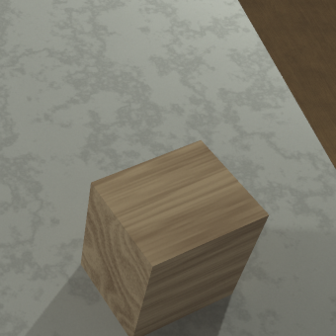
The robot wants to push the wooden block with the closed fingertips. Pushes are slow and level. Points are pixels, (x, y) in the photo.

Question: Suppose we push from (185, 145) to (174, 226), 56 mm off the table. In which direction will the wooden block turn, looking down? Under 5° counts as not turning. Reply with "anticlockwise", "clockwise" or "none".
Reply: clockwise
